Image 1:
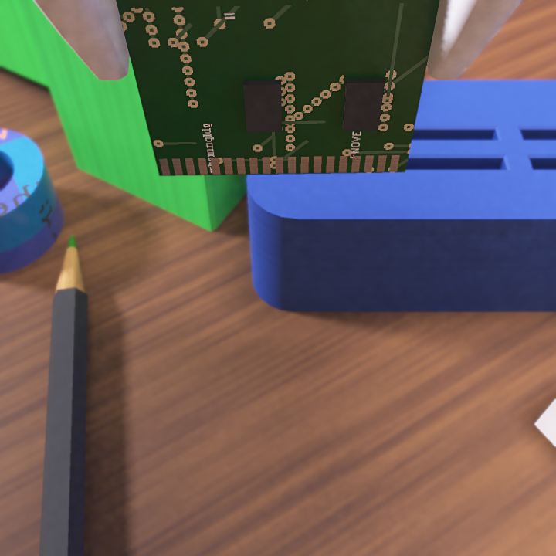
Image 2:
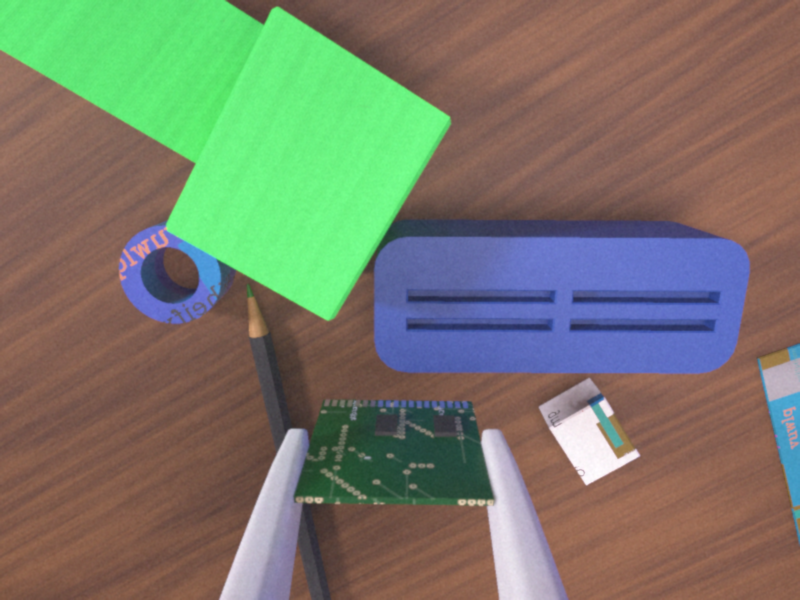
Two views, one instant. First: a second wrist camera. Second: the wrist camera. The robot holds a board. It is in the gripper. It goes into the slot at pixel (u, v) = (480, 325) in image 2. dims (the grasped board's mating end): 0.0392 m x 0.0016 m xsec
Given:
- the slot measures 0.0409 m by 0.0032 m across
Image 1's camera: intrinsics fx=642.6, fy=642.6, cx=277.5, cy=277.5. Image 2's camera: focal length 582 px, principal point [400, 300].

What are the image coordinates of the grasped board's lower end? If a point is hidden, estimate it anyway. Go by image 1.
[281, 171]

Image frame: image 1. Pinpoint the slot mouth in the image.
[400, 162]

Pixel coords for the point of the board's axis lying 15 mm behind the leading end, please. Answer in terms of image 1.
[280, 96]

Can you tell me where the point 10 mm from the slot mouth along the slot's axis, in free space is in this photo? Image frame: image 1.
[409, 122]

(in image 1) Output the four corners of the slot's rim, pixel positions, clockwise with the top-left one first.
[295, 156], [504, 156], [507, 168], [295, 168]

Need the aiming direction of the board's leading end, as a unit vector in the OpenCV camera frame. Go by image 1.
[0.02, 0.57, 0.82]

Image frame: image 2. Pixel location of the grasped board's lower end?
[397, 402]

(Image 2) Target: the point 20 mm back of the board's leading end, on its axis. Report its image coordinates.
[395, 442]

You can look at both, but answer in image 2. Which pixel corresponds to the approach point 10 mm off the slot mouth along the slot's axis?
[485, 337]

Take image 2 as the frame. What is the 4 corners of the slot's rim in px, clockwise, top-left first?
[407, 319], [553, 319], [552, 330], [407, 330]

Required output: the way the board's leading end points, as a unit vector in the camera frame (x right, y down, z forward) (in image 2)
[0.02, -0.29, 0.96]

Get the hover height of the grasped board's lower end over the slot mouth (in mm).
14.5

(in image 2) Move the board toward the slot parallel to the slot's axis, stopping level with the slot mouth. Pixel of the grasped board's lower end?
[397, 380]

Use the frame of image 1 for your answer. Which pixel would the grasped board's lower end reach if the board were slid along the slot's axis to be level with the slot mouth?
[281, 229]

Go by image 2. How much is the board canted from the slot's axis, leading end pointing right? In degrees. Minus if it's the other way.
1

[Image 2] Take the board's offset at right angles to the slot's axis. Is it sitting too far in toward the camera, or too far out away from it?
Too far out away from it

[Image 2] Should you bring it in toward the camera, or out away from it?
In toward the camera

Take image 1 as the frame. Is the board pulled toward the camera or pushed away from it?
pulled
